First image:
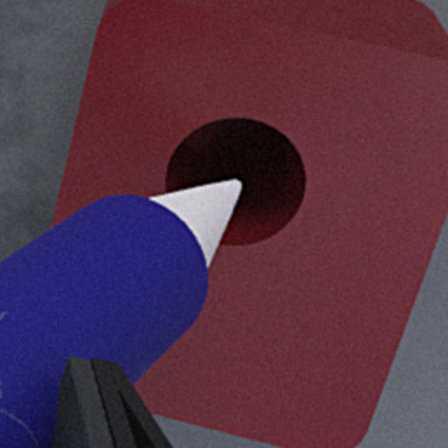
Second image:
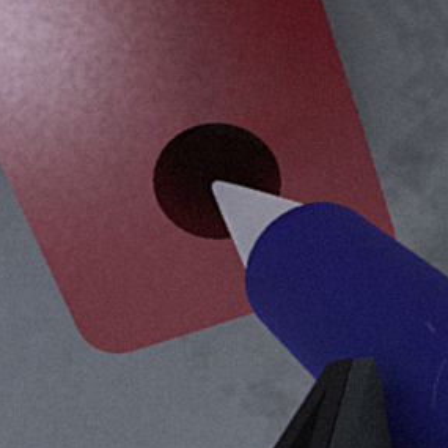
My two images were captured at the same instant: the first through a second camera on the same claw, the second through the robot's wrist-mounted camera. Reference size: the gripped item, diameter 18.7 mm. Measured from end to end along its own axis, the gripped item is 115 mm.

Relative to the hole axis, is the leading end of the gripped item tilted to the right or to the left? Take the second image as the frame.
left

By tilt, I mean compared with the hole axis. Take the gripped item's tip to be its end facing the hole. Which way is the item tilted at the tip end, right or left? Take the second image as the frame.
Left

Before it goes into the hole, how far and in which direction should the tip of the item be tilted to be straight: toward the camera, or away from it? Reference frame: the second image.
6° toward the camera

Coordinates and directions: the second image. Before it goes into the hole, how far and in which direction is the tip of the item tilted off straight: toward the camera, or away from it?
6° away from the camera
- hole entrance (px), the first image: (234, 182)
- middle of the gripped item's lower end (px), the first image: (235, 186)
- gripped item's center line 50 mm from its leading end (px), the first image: (106, 291)
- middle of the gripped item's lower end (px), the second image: (217, 186)
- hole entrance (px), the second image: (217, 182)
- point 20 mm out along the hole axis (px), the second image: (215, 230)
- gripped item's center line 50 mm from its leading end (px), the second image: (337, 290)
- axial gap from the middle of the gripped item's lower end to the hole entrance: 1.7 mm
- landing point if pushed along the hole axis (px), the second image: (218, 182)
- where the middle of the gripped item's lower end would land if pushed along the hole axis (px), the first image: (235, 182)
